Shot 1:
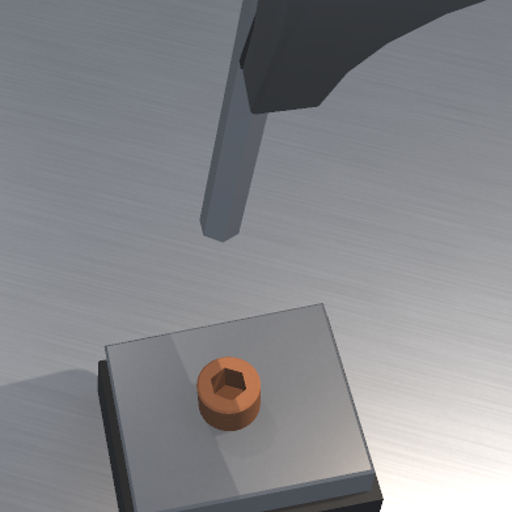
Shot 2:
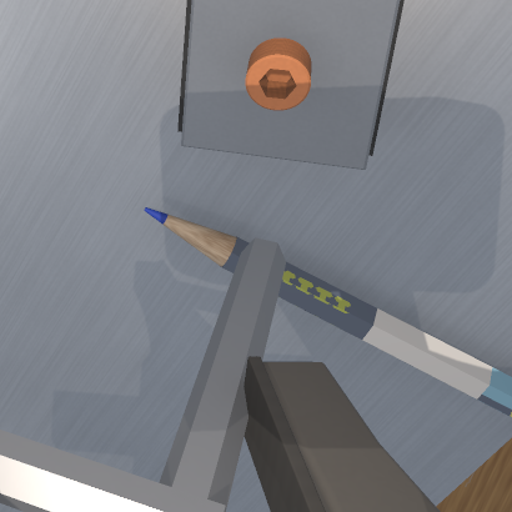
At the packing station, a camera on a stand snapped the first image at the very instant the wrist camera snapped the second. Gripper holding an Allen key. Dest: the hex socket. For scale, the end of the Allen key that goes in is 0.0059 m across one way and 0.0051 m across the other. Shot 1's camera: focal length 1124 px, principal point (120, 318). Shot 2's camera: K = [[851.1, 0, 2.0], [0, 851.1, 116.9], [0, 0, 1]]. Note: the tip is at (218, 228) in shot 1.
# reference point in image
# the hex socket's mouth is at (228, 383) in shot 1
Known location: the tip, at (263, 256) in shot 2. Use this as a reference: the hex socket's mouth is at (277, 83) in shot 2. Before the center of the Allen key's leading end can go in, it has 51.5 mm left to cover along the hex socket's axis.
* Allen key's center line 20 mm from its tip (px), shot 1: (241, 125)
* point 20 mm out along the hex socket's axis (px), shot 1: (226, 330)
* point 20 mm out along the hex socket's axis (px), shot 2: (271, 137)
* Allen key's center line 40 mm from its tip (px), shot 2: (209, 437)
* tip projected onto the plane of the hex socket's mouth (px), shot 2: (281, 87)
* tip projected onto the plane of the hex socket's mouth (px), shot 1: (226, 388)
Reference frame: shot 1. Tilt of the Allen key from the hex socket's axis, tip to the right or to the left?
left
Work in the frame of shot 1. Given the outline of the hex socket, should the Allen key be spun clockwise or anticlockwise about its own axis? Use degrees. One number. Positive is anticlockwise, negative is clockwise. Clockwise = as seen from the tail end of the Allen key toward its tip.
1
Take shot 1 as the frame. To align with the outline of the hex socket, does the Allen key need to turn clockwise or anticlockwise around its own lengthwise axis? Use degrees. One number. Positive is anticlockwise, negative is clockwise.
1
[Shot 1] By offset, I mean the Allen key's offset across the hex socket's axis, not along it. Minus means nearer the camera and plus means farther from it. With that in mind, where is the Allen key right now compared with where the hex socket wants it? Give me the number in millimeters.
-1 mm
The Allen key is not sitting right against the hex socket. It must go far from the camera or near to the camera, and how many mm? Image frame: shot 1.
Far from the camera, by 1 mm.
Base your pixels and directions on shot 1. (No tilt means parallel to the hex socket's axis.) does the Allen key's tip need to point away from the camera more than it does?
yes
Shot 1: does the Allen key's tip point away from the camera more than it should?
no
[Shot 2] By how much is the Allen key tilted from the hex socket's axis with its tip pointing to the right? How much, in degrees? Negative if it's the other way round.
5
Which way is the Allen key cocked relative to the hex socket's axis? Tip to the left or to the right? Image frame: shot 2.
right
